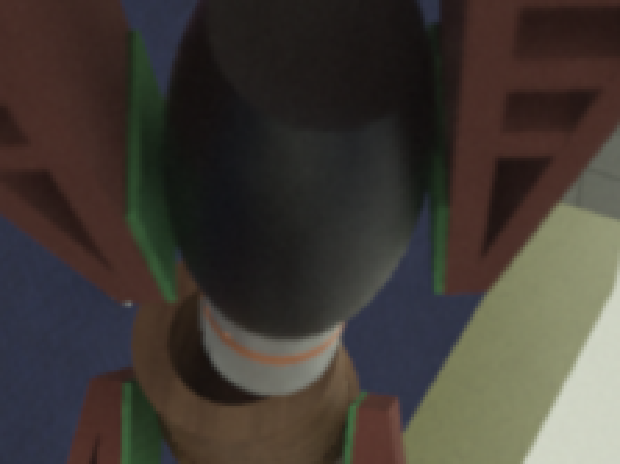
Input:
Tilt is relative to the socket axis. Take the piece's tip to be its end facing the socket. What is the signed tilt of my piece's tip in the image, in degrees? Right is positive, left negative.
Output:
-8.6°
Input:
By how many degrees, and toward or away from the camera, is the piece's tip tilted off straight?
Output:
6.5 degrees, away from the camera.
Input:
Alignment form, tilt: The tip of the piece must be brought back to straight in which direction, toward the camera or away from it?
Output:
The tip must be brought back 6.5° toward the camera.
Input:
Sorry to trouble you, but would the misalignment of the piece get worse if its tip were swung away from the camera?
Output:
Yes
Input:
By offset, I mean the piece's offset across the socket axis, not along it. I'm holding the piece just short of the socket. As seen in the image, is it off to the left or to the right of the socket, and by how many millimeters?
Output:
To the right, 4 mm
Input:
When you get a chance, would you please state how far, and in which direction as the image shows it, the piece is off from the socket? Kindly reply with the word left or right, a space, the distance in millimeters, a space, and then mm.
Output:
right 4 mm
